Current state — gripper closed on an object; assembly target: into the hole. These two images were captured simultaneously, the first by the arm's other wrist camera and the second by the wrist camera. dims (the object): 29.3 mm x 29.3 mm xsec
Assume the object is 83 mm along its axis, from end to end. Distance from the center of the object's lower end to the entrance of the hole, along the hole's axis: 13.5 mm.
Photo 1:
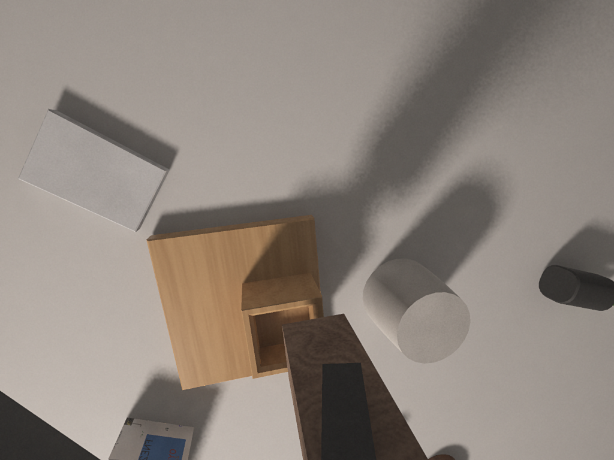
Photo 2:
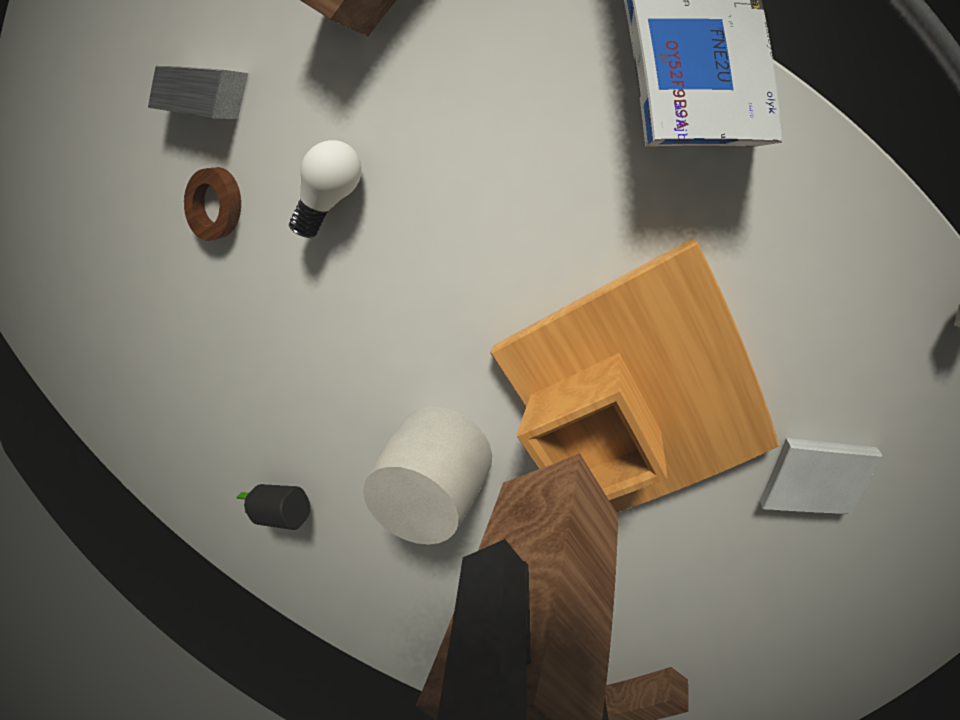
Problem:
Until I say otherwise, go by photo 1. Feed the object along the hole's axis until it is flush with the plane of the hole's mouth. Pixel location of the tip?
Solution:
(310, 330)
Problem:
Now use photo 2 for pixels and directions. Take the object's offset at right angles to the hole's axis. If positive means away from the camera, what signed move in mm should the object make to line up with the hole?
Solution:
-9 mm
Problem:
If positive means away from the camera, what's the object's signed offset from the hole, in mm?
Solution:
+9 mm
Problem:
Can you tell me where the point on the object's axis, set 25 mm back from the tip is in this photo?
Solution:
(550, 553)
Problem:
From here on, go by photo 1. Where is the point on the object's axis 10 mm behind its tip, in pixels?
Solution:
(320, 359)
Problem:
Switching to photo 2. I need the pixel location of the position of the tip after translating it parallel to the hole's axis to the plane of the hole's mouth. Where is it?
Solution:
(565, 475)
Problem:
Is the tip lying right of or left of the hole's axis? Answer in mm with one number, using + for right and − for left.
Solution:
-9
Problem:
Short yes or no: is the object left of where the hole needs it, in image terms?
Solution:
Yes
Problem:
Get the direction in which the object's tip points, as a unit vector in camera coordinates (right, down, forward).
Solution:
[0.25, -0.39, 0.89]
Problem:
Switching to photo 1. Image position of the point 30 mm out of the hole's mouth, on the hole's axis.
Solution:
(295, 380)
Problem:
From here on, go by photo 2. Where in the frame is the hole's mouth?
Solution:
(593, 458)
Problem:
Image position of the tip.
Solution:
(561, 499)
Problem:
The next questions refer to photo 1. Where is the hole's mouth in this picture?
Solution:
(286, 338)
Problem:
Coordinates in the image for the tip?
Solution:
(315, 345)
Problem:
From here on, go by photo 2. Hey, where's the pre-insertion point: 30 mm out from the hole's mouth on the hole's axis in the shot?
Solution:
(587, 516)
